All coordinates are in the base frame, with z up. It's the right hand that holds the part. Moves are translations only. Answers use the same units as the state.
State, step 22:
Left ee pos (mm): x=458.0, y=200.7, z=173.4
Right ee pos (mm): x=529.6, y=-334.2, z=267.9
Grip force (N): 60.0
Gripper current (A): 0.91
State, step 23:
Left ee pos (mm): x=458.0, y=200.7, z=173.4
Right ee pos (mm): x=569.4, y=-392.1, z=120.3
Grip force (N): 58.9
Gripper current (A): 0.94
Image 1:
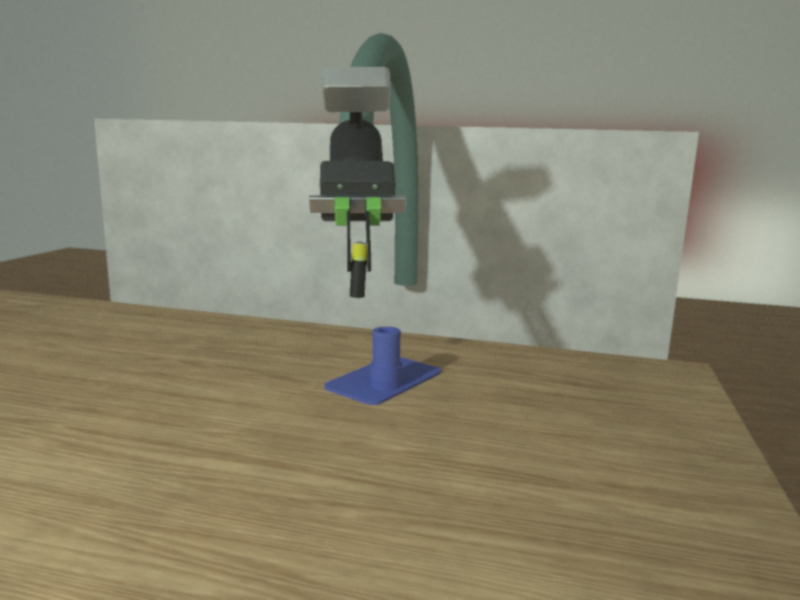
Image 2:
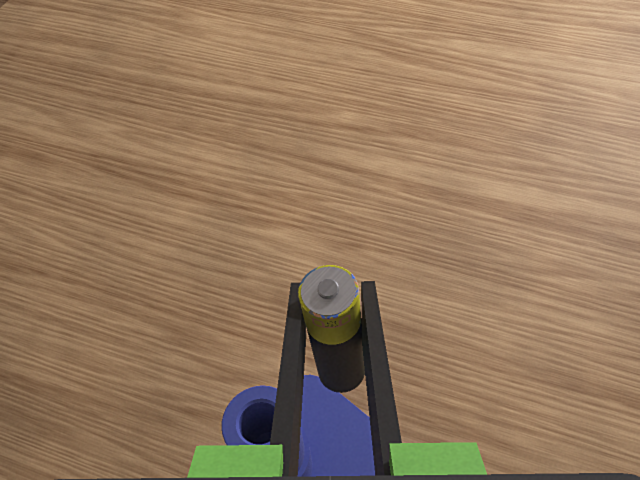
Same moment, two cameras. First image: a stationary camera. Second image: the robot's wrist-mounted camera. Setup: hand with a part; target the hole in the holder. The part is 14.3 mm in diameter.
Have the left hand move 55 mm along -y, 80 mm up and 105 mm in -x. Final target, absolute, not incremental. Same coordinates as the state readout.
x=353.0, y=145.7, z=253.4
